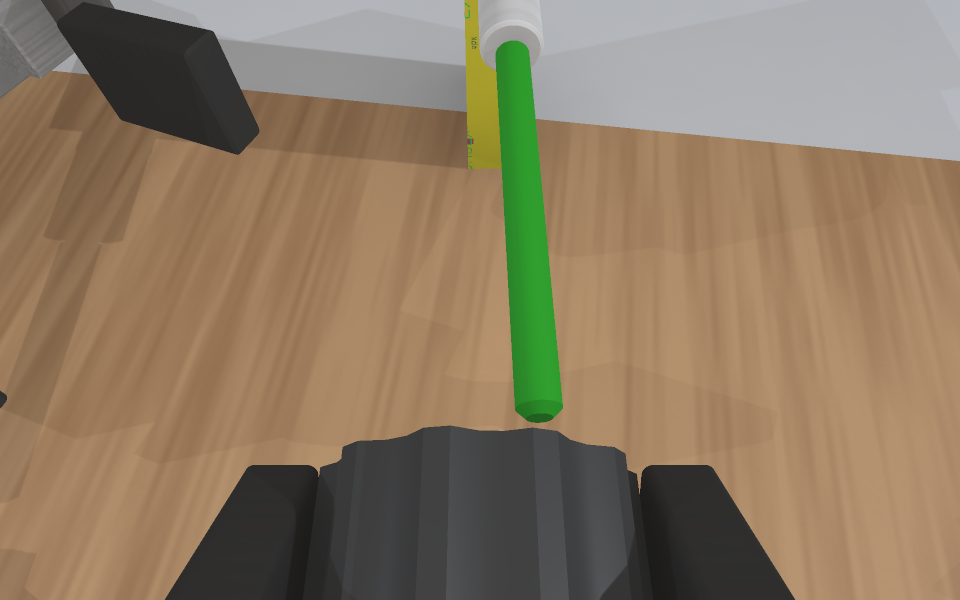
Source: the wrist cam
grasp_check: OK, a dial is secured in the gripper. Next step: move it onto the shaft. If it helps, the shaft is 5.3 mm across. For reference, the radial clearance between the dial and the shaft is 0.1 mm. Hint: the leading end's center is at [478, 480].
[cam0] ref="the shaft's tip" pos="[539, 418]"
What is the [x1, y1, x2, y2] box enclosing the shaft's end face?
[525, 413, 553, 422]
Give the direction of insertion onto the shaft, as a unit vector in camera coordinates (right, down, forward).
[-0.03, -0.87, 0.50]
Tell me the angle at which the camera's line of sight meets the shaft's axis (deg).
71
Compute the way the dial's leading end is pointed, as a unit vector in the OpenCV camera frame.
[0.00, -0.85, 0.52]
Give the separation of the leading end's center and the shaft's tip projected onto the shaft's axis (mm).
8.1
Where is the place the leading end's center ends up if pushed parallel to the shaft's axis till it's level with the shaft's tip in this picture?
[476, 400]
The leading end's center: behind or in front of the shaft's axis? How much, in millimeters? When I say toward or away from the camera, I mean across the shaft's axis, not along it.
6.2 mm in front
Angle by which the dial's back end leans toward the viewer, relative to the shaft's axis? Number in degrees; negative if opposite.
+2
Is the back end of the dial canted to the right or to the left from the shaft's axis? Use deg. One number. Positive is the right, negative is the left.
-1
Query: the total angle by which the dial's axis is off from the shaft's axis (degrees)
2
